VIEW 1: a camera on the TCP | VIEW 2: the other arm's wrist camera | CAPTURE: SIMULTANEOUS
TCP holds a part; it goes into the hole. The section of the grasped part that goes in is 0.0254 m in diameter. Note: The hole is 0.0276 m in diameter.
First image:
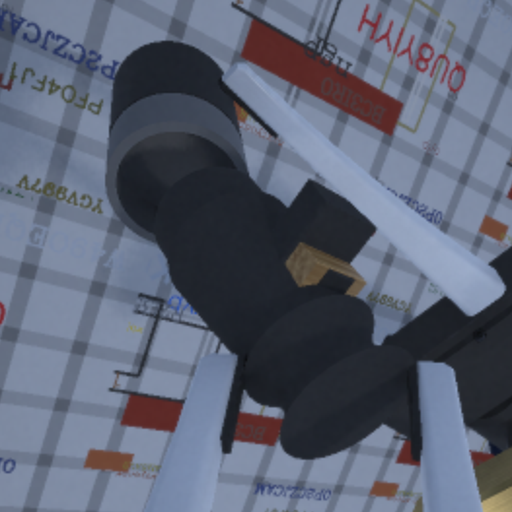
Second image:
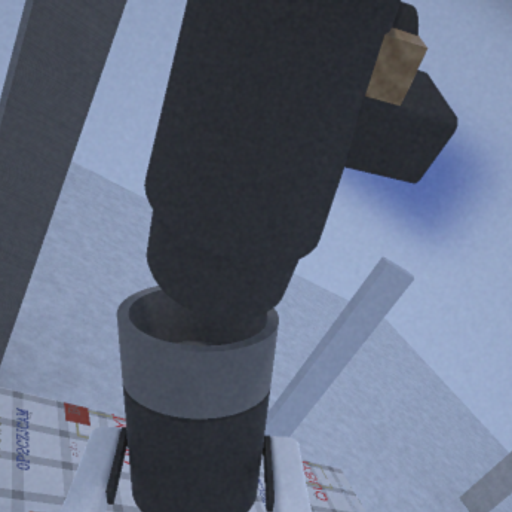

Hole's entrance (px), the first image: (180, 189)
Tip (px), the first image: (208, 216)
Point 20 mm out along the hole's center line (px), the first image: (183, 239)
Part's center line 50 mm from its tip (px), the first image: (321, 367)
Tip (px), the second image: (216, 272)
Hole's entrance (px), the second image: (198, 312)
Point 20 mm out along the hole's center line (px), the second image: (201, 204)
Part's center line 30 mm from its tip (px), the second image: (269, 86)
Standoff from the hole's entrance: 9.9 mm
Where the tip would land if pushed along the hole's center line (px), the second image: (214, 324)
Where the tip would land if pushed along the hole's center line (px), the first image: (205, 192)

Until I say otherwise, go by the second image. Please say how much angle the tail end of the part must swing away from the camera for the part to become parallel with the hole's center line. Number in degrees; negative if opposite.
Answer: 17

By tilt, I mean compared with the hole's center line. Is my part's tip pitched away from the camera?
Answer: Yes.

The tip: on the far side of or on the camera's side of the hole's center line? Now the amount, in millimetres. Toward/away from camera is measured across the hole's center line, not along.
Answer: Camera's side, 4.7 mm

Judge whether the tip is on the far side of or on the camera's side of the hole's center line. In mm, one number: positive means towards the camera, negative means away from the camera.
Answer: 4.7

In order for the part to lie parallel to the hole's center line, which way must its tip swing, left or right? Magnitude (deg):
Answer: Right, 11 degrees

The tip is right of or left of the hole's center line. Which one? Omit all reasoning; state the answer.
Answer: Right

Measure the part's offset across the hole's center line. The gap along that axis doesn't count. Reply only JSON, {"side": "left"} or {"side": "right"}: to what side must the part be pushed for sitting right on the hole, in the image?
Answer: {"side": "left"}

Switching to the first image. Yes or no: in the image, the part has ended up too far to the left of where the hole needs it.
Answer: No
